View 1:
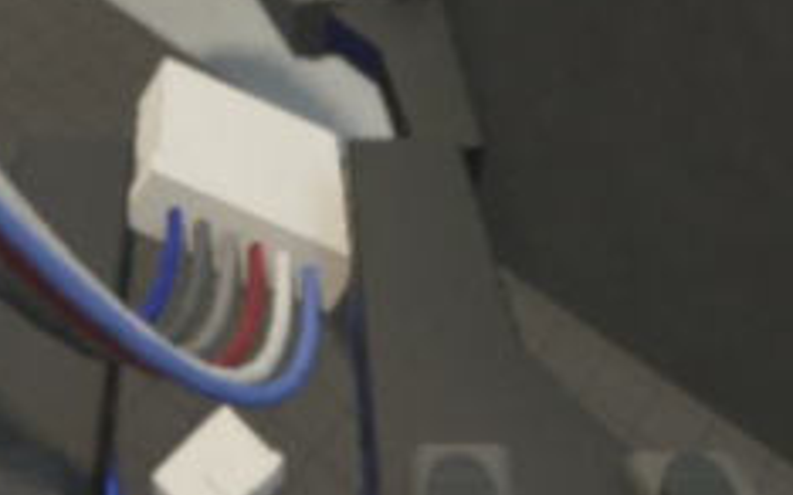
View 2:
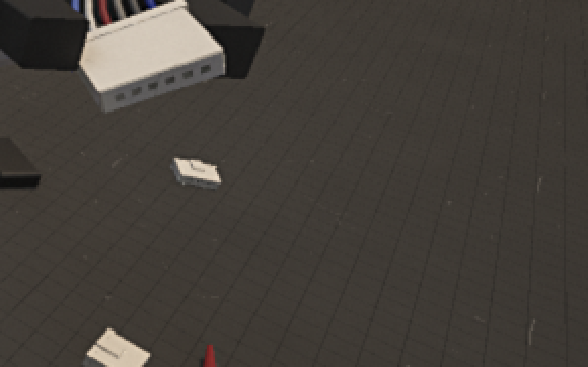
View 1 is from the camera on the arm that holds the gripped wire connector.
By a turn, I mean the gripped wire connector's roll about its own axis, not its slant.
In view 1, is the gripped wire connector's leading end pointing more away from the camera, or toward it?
Away
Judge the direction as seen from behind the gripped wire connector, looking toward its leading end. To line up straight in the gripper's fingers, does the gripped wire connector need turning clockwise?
No
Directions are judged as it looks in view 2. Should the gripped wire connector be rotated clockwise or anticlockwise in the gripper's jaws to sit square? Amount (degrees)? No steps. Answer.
28 deg clockwise
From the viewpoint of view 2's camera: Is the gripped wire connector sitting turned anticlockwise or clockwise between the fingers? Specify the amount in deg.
28 deg anticlockwise
